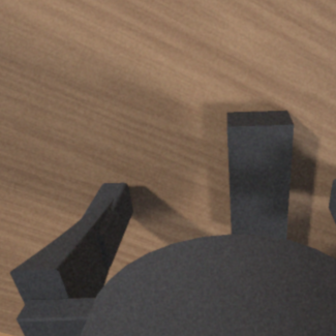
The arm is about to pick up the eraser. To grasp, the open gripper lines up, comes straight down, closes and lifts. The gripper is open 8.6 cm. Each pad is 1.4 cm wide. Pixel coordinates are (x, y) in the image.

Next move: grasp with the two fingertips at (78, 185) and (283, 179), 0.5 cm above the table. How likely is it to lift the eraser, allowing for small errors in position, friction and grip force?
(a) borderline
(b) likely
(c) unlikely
a
